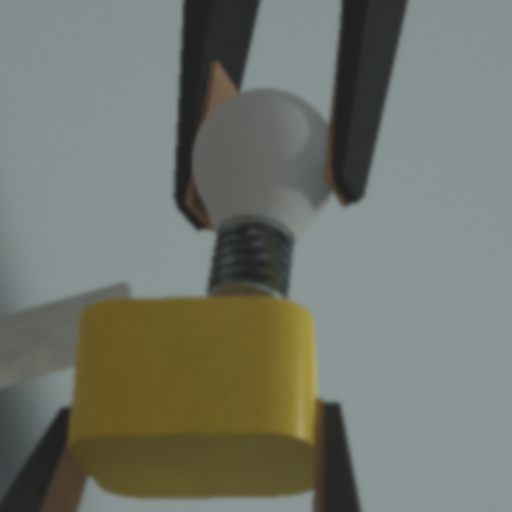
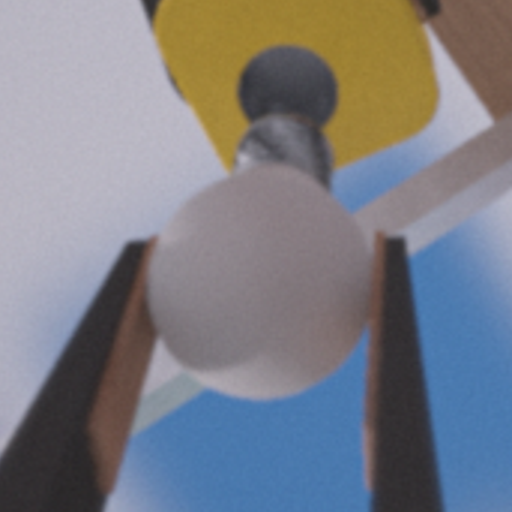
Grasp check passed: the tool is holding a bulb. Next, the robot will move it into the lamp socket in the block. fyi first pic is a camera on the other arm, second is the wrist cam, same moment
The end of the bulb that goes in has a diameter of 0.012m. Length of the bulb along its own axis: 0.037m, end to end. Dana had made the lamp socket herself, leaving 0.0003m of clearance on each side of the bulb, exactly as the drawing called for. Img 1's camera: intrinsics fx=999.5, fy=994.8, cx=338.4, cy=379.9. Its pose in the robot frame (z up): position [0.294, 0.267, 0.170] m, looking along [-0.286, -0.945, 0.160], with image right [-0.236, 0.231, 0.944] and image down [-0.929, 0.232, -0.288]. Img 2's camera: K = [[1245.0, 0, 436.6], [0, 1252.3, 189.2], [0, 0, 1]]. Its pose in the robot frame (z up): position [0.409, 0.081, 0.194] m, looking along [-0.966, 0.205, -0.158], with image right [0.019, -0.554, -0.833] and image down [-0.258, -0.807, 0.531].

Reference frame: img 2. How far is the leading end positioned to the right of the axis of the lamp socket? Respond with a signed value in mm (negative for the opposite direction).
0.6
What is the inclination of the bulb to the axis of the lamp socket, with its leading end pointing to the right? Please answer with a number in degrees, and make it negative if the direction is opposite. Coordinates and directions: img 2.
2
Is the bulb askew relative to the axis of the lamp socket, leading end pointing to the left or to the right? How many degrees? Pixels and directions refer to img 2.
right, 2°
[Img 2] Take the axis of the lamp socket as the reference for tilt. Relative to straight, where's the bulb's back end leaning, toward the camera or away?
It's leaning away from the camera.
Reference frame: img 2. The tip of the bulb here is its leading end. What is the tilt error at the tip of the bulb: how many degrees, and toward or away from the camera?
7° toward the camera
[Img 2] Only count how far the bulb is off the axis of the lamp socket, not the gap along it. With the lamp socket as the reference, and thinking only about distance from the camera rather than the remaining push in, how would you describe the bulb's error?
Further from the camera than the target
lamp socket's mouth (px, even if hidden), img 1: [228, 351]
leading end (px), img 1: [245, 306]
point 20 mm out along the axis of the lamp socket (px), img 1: [231, 224]
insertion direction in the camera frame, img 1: [0.02, 0.93, -0.36]
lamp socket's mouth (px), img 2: [288, 93]
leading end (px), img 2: [286, 155]
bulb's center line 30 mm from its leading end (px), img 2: [258, 308]
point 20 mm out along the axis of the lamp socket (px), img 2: [280, 158]
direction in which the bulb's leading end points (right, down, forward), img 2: [-0.01, -0.53, 0.85]
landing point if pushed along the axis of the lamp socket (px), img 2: [289, 127]
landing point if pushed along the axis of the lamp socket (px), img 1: [244, 362]
